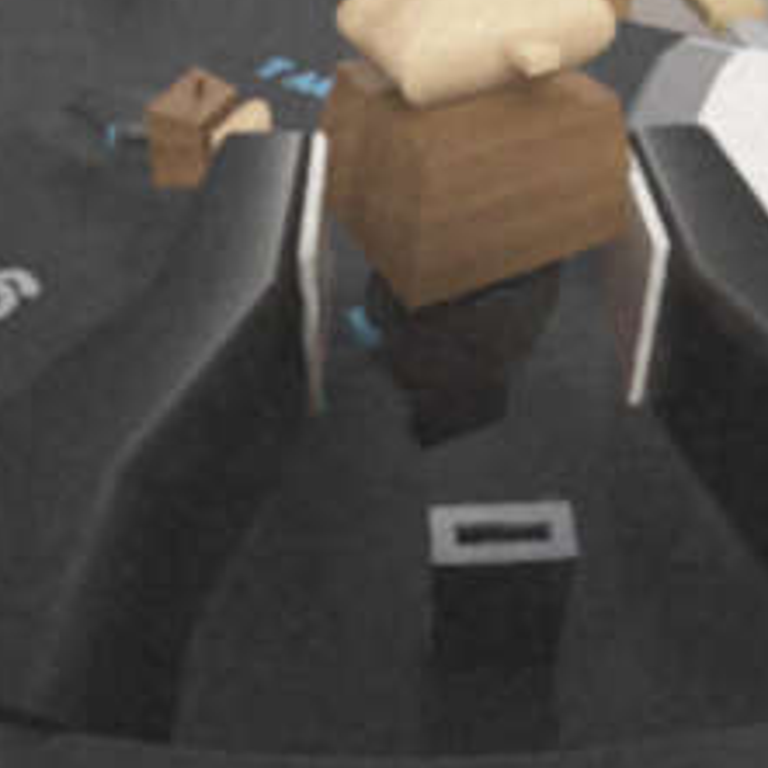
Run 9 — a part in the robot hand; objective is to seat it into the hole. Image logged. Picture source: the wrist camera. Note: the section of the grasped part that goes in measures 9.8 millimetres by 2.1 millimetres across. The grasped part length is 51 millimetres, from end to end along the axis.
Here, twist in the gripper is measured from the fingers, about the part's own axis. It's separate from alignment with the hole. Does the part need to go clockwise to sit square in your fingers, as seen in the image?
Yes

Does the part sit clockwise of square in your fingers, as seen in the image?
No

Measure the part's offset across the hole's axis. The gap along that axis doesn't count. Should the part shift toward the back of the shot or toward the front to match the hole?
Toward the back

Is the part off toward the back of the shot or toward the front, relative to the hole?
Toward the front

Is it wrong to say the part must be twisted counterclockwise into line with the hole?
Yes

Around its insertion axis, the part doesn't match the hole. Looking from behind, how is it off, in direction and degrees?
Counter-clockwise by 26°

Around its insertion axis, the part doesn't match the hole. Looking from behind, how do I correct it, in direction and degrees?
Clockwise by 26°

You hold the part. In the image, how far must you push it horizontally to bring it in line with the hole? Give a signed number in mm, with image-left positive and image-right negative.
-5.6 mm

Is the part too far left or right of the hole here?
left
